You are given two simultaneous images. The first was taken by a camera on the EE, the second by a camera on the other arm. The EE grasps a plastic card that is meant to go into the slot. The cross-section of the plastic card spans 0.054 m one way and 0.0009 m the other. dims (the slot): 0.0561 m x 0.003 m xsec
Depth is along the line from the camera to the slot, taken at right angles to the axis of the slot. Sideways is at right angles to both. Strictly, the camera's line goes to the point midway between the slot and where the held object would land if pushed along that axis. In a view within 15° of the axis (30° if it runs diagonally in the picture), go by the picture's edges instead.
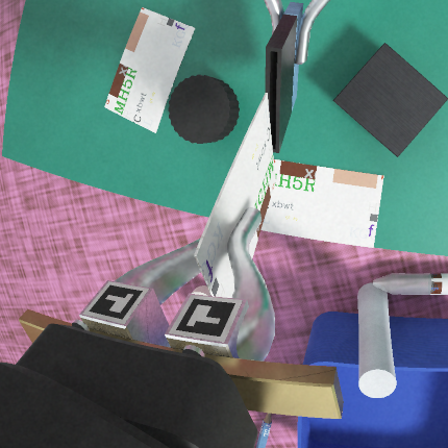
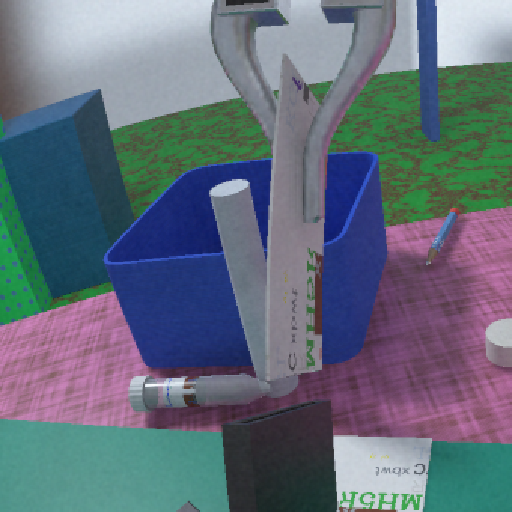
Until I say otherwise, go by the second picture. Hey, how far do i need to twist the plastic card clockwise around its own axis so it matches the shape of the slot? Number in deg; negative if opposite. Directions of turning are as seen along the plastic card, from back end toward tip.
4
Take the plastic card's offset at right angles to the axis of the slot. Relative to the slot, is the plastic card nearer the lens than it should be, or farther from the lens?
Farther
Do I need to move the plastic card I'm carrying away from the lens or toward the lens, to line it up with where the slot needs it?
I need to move it toward the lens.
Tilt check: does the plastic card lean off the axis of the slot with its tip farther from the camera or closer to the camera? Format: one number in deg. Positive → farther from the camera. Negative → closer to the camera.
1
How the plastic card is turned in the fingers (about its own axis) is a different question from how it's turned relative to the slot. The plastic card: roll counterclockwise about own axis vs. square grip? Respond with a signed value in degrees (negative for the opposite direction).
-8
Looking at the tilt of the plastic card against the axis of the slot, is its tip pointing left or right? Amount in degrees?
1° left
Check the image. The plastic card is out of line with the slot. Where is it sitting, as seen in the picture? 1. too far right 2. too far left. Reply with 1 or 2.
1
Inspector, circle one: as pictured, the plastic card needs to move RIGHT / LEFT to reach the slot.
Left
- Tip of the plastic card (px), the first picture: [270, 140]
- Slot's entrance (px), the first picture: [272, 104]
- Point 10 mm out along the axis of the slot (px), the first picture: [267, 117]
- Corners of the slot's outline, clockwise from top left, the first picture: [270, 51], [277, 52], [275, 149], [269, 148]
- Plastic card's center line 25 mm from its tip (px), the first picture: [256, 177]
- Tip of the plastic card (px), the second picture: [298, 374]
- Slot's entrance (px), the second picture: [285, 410]
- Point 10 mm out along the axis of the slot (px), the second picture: [283, 372]
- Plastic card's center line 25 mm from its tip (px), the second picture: [298, 288]
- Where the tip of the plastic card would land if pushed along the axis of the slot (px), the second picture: [299, 405]
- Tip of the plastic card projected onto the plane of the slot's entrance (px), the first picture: [274, 128]
